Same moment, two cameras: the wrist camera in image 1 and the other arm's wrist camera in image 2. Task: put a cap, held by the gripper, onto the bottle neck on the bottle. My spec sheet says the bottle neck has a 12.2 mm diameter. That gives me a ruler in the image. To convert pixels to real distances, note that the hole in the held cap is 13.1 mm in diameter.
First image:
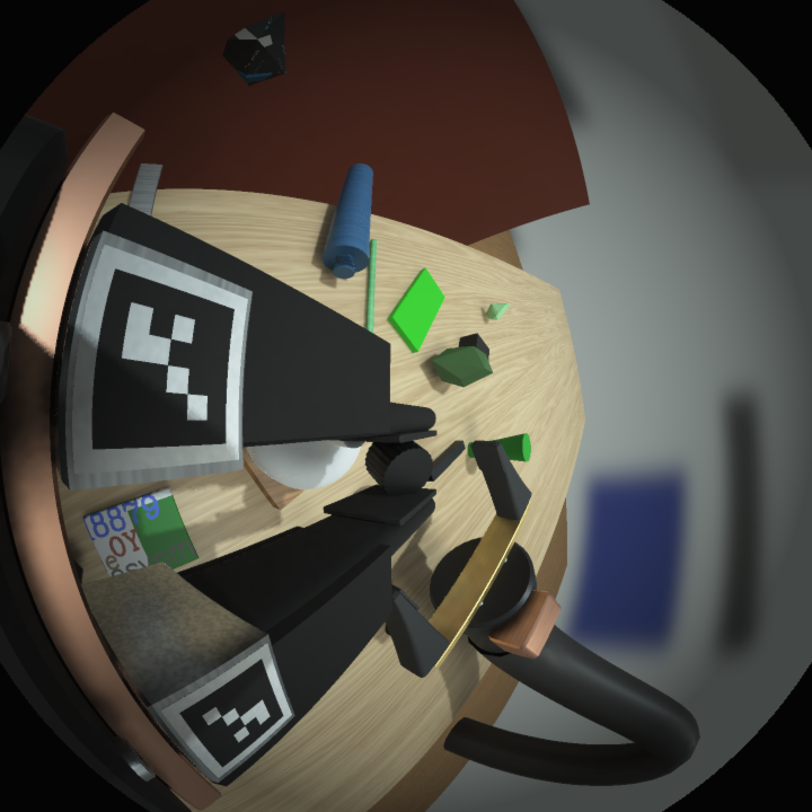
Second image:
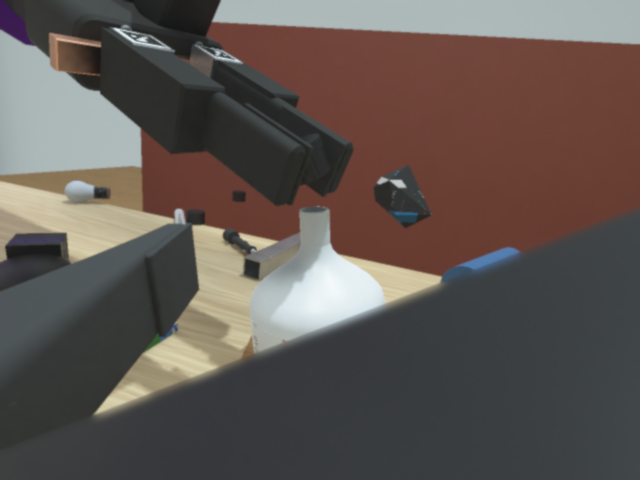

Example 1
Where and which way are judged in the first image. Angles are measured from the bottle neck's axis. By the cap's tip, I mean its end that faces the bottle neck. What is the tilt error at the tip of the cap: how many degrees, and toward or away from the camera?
5° away from the camera
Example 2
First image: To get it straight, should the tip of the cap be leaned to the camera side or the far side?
Lean it 5° to the camera side.
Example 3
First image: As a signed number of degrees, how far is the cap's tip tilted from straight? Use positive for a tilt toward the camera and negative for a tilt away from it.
-5°
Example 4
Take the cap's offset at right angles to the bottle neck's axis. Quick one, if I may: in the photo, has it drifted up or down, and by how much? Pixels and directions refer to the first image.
Down, 7 mm
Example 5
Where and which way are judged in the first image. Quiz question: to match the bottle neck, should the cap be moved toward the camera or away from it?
Toward it
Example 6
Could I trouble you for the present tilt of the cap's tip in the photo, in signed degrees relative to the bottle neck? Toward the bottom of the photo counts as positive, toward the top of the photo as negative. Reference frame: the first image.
-22°
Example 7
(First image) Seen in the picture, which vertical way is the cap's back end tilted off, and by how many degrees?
Down, 22°
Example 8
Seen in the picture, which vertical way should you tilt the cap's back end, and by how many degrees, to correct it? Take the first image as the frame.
Up, 22°
